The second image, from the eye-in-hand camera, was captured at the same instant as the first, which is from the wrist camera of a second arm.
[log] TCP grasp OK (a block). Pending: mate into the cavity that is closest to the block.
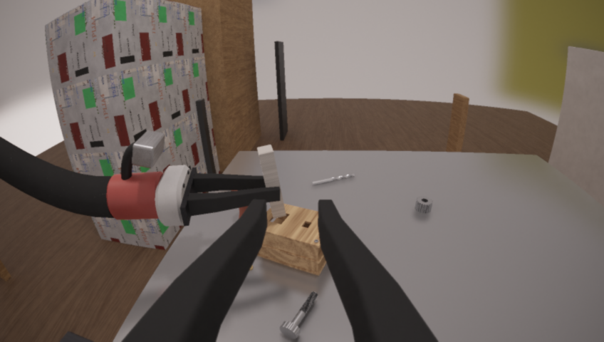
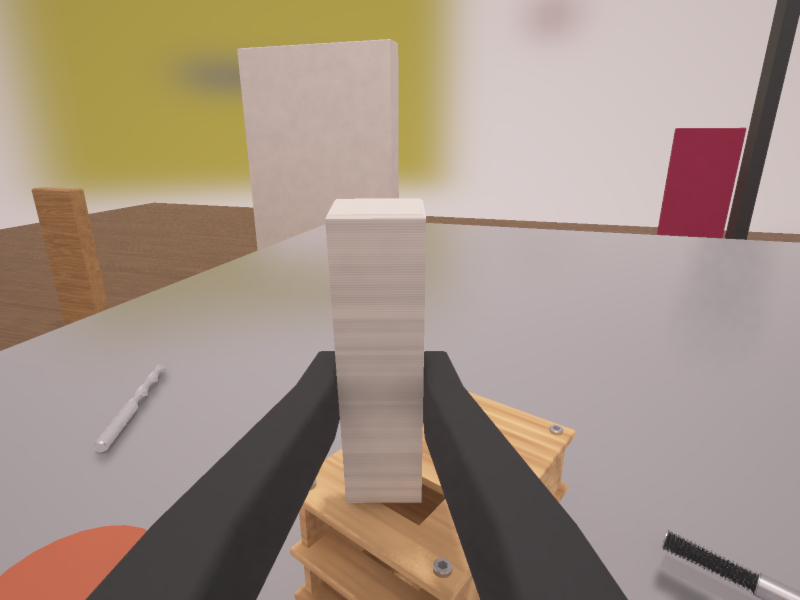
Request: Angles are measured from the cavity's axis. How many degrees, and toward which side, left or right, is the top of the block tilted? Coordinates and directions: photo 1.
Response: 6 degrees, left
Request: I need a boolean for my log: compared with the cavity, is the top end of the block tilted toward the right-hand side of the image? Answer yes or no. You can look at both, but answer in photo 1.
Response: no
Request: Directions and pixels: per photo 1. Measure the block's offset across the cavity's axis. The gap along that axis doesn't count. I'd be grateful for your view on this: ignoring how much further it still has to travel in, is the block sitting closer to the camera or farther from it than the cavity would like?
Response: farther
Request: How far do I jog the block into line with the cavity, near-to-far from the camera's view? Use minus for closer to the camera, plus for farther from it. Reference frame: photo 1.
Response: -6.4 mm
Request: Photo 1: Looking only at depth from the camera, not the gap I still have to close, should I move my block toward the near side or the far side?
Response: Toward the near side.
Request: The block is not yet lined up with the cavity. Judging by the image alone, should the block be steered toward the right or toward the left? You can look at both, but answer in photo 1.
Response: Toward the right
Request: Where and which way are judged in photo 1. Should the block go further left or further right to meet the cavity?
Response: right
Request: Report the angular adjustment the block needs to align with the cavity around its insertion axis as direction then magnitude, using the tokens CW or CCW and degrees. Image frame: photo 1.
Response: CW 38
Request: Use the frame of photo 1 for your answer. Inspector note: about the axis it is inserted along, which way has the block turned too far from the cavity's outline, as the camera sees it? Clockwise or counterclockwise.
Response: counterclockwise
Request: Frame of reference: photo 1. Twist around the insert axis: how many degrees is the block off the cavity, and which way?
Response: 38°, counterclockwise
